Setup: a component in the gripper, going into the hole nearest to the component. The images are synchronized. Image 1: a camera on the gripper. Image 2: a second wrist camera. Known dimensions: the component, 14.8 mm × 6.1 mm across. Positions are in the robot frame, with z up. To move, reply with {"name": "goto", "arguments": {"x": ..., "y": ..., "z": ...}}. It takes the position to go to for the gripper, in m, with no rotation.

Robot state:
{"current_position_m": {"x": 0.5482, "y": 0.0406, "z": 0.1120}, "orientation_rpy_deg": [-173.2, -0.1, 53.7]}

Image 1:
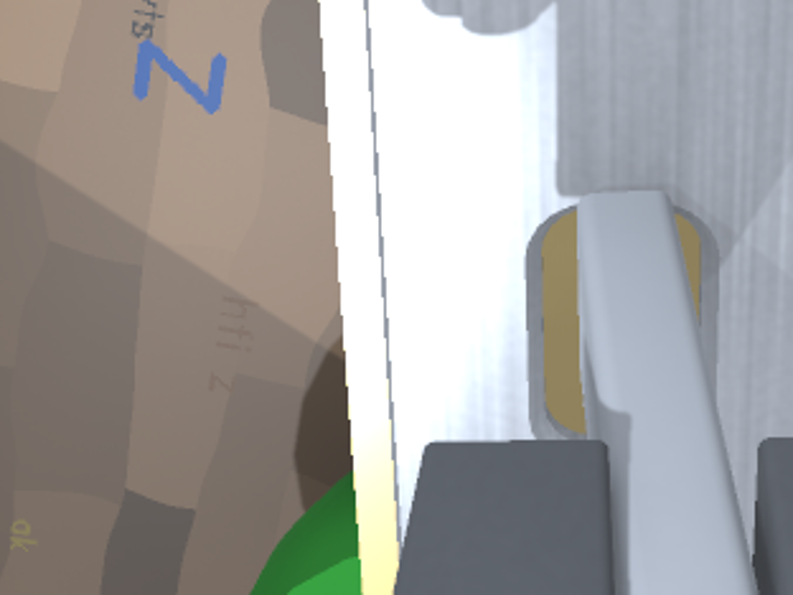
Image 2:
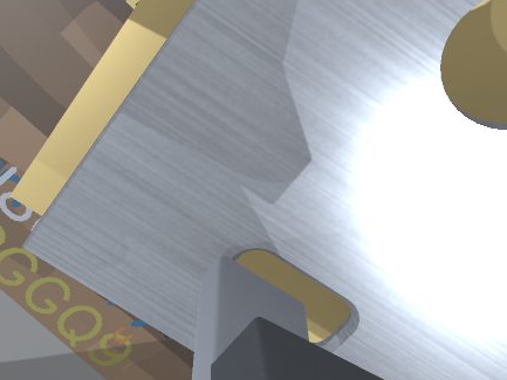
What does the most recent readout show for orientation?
[-173.2, -0.1, 53.7]
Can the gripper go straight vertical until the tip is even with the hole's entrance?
{"name": "goto", "arguments": {"x": 0.5482, "y": 0.0406, "z": 0.1099}}
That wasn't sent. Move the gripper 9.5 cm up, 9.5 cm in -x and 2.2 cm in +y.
{"name": "goto", "arguments": {"x": 0.4532, "y": 0.0626, "z": 0.2070}}
